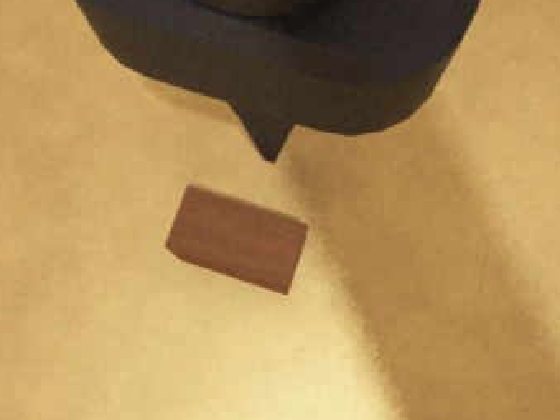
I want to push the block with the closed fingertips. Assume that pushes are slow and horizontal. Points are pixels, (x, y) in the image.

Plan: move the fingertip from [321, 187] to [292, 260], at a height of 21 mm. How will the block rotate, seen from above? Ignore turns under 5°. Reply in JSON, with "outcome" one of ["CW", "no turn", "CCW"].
{"outcome": "CW"}
